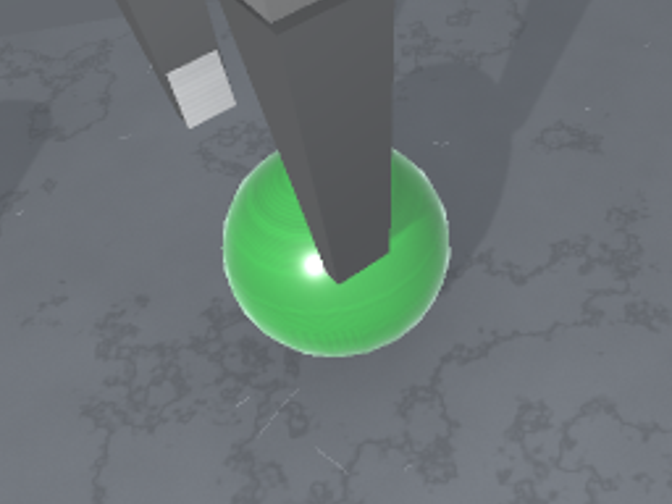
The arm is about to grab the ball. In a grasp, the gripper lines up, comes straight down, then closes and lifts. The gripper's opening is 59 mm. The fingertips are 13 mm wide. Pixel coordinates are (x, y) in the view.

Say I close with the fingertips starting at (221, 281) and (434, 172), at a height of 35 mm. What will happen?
It's held firmly, and lifts cleanly.
